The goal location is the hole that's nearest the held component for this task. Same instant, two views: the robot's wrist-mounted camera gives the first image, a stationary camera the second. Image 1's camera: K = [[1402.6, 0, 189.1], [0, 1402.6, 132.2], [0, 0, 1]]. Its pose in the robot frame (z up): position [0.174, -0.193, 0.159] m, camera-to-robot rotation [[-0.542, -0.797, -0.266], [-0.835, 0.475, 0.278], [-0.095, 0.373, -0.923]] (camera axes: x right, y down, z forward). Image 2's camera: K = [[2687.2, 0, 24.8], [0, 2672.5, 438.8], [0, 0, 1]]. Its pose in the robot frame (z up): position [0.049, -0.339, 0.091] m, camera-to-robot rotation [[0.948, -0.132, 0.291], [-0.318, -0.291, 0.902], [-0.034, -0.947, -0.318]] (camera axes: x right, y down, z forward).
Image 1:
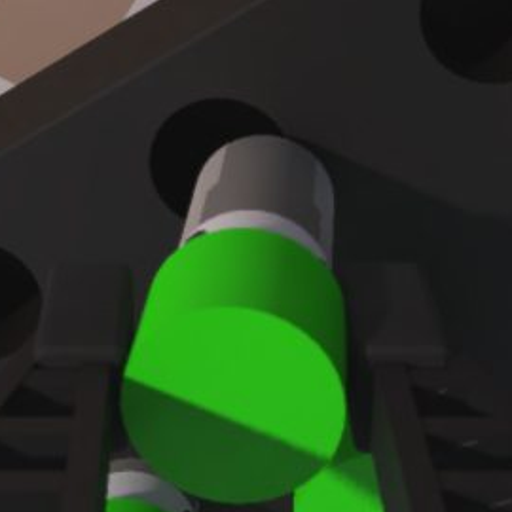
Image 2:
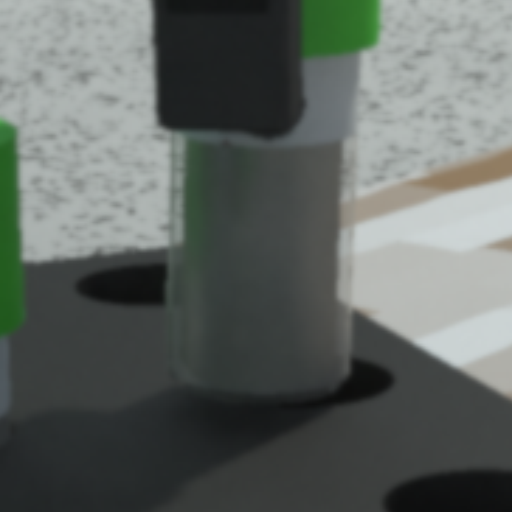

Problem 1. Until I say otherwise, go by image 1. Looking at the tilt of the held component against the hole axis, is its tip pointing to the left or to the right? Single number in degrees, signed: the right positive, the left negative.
+1.0

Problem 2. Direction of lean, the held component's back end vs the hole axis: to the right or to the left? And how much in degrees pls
left, 1.0°

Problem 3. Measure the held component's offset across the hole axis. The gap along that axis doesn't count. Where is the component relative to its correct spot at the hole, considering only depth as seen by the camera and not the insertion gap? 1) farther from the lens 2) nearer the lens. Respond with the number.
1

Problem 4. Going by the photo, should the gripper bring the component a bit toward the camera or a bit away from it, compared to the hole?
A bit toward the camera, 2 mm.

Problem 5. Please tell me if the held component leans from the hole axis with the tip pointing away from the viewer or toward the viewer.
away

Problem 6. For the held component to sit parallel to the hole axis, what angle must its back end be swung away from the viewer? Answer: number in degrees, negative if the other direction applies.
+1.6
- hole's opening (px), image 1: x=220, y=165
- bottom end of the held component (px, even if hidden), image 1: x=264, y=196
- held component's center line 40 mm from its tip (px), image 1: x=232, y=402
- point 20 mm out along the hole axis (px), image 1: x=203, y=254
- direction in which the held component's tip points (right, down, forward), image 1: [0.11, -0.34, 0.93]
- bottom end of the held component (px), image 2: x=257, y=379
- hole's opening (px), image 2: x=301, y=379
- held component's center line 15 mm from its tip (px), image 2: x=262, y=190
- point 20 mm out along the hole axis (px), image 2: x=300, y=131
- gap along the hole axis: 1 mm
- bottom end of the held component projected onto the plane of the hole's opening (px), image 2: x=257, y=395
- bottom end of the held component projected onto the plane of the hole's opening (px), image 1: x=265, y=191

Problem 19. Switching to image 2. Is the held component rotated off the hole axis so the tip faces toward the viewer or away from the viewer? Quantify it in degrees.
toward, 0.6°
